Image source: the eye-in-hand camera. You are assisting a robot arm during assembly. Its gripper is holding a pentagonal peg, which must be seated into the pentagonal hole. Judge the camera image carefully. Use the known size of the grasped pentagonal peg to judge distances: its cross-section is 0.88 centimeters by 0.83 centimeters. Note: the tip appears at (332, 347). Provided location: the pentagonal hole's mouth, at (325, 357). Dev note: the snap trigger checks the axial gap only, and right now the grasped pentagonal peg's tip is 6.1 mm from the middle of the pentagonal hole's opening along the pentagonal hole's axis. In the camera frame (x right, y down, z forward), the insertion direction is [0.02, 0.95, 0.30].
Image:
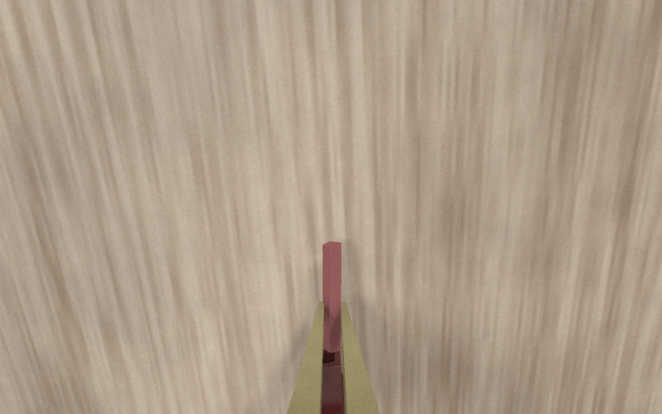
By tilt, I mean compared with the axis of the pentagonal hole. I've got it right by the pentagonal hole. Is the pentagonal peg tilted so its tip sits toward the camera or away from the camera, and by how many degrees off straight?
Tip toward the camera, 2°
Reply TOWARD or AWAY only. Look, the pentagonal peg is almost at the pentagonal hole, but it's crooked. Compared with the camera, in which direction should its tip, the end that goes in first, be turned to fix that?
AWAY
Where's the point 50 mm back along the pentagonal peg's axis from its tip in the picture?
(332, 249)
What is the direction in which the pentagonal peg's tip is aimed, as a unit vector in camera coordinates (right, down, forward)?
[0.00, 0.96, 0.27]
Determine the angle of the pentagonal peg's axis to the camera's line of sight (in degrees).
56°
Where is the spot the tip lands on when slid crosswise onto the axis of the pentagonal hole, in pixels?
(325, 346)
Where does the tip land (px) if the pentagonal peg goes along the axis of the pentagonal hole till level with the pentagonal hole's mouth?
(333, 358)
